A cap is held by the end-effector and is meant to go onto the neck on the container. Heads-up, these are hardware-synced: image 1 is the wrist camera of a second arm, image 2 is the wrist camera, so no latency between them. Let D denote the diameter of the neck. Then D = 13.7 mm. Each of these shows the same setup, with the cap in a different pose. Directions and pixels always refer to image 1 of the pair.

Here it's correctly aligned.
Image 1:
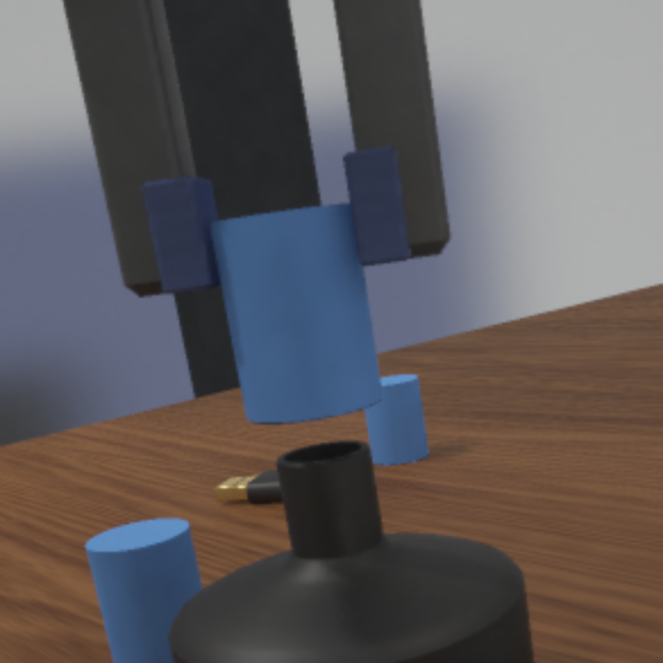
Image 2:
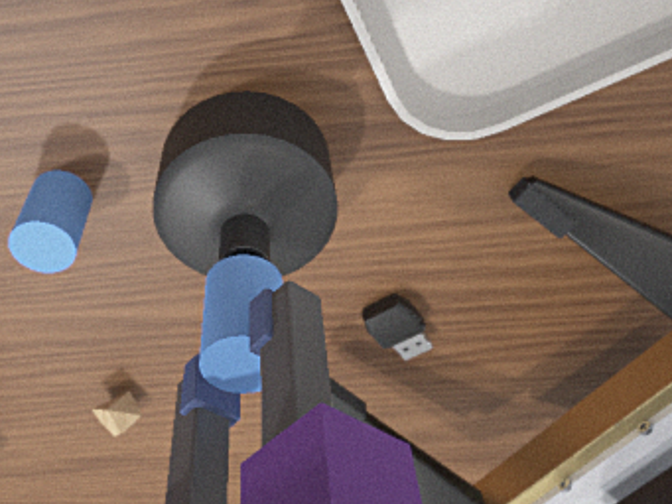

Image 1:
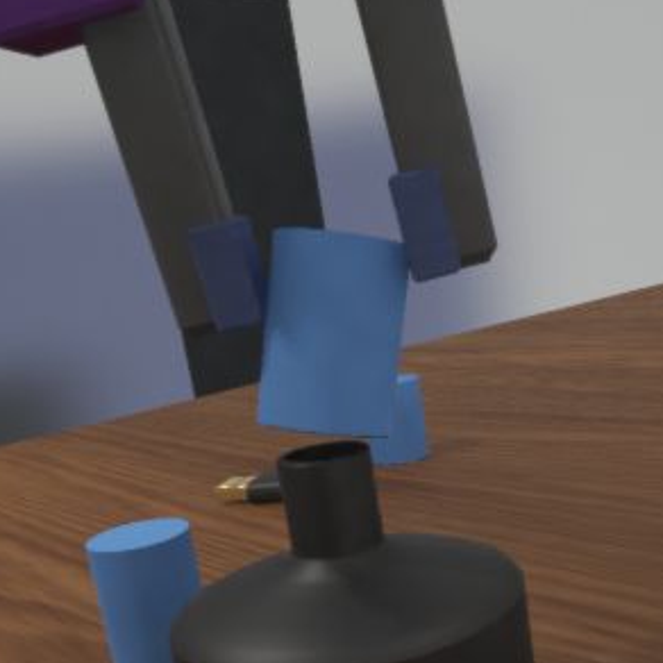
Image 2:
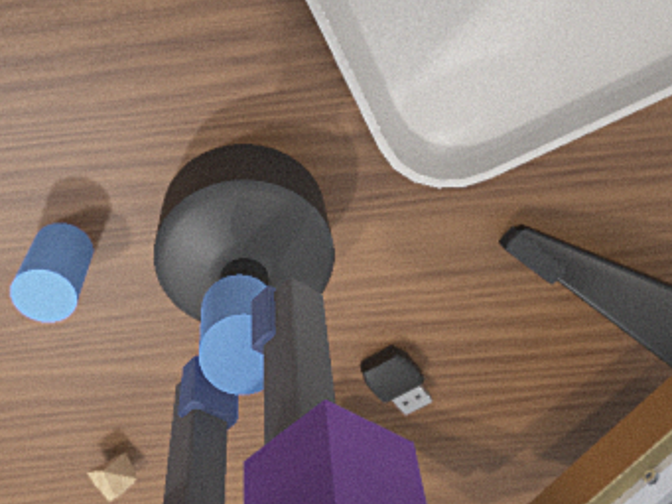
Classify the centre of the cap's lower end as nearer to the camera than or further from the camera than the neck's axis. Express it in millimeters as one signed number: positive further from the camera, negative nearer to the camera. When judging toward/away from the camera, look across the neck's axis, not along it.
2.1
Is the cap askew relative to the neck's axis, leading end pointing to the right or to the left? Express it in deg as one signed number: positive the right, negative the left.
-15.1
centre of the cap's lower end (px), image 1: (324, 429)
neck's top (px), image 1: (322, 452)
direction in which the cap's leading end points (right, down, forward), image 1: [-0.11, 0.98, 0.14]
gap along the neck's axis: 2.8 mm

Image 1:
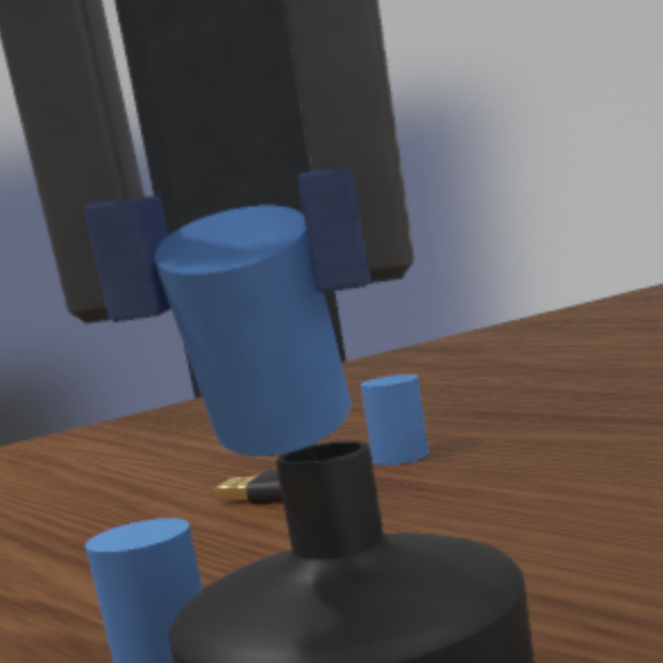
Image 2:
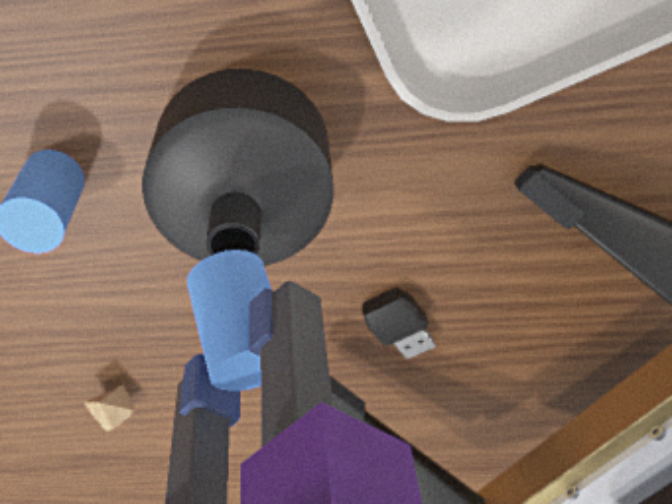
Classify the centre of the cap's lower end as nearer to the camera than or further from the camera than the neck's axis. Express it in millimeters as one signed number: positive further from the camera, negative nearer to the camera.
-0.6
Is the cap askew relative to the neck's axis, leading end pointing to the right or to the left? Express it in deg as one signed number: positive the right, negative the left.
5.1
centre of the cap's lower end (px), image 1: (283, 417)
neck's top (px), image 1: (322, 452)
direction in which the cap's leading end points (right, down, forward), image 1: [0.16, 0.78, 0.61]
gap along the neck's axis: 6.0 mm
